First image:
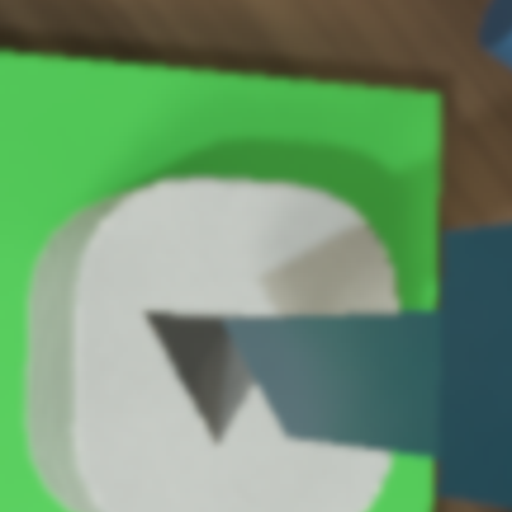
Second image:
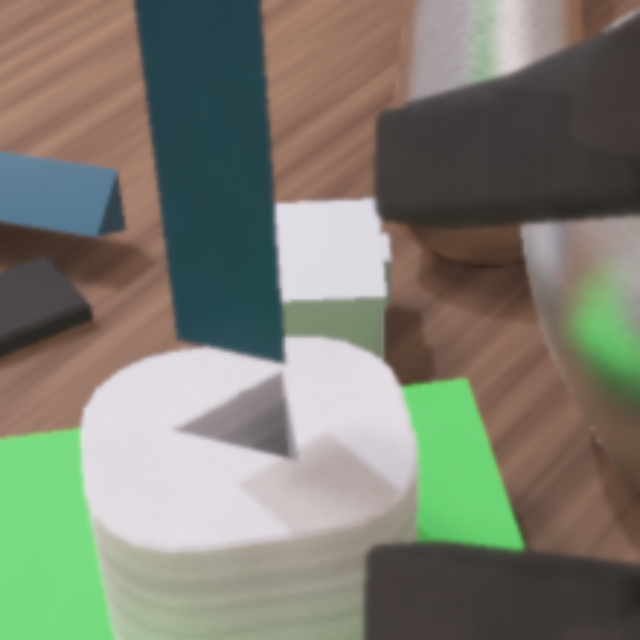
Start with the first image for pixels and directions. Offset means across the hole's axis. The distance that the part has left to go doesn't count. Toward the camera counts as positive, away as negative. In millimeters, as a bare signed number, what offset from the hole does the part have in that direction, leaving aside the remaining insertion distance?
-1.8

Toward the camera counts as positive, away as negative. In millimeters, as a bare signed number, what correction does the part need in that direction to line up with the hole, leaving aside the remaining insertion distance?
1.8
